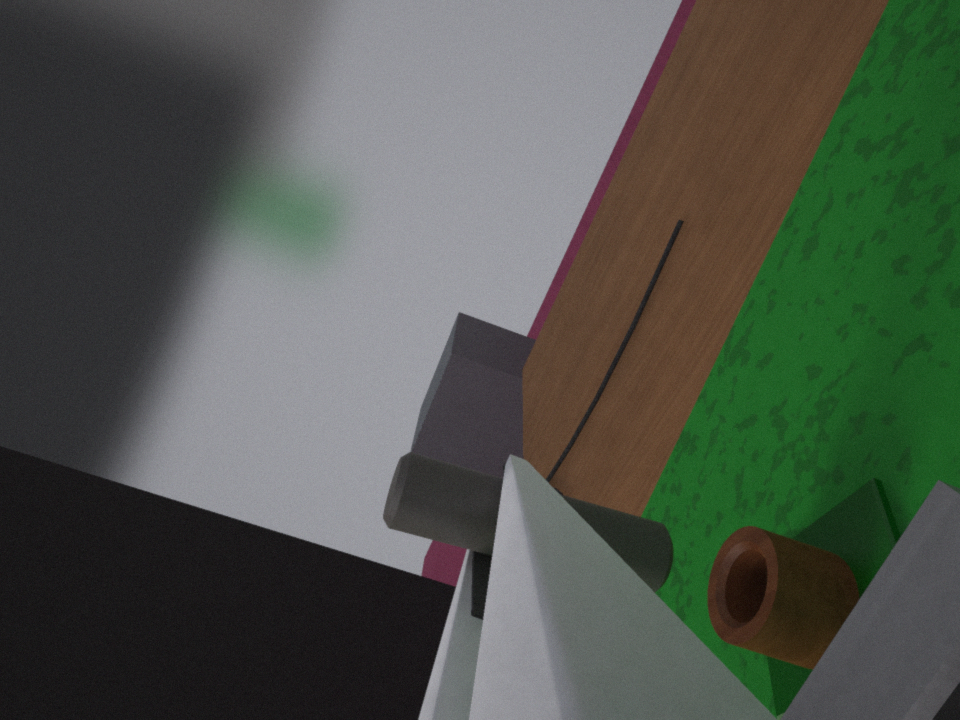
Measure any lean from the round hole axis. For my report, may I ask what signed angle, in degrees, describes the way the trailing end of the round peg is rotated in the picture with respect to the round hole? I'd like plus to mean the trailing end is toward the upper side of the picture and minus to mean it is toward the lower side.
-3°
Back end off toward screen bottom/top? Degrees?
Toward screen bottom, 3°
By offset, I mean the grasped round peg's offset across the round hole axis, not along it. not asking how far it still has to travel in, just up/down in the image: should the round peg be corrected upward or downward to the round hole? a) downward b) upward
b
